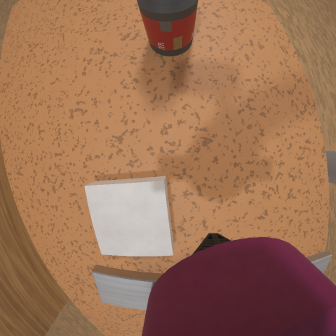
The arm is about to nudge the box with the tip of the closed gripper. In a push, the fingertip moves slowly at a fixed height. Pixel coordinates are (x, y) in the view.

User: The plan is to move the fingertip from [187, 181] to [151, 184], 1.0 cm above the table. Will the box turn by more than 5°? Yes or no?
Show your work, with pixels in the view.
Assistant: In the view, it goes mostly left.
The center of mass is at [130, 218].
The push's line passes above the center of mass.
Pushing left, above the center of mass, turns it counterclockwise.
Answer: Yes
